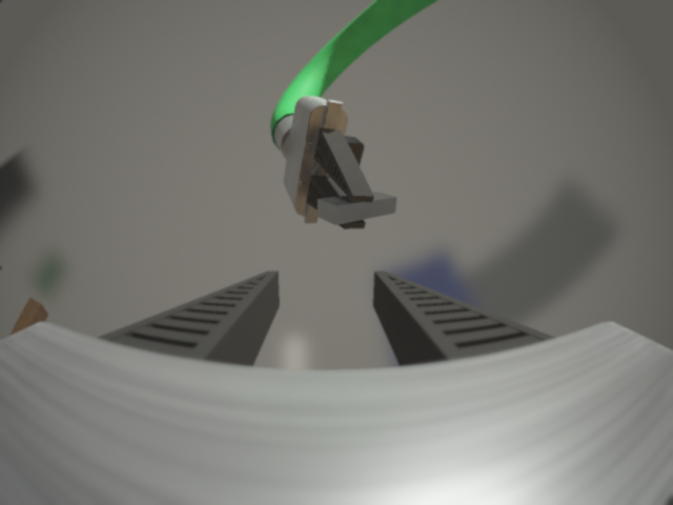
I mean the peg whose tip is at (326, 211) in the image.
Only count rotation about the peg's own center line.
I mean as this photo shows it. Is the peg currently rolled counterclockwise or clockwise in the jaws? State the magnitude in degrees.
16 degrees counterclockwise
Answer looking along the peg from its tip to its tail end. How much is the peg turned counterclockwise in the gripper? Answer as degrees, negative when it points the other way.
16
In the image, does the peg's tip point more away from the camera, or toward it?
toward
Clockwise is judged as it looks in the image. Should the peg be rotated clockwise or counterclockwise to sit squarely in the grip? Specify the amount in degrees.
16 degrees clockwise
